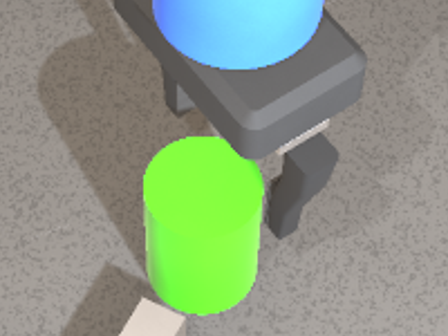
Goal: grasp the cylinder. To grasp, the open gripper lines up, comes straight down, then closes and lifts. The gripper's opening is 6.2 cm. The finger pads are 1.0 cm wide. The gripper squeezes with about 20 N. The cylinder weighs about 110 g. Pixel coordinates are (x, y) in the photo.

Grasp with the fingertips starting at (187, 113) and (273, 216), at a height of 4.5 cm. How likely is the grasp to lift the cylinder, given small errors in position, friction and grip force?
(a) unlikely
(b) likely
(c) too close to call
a
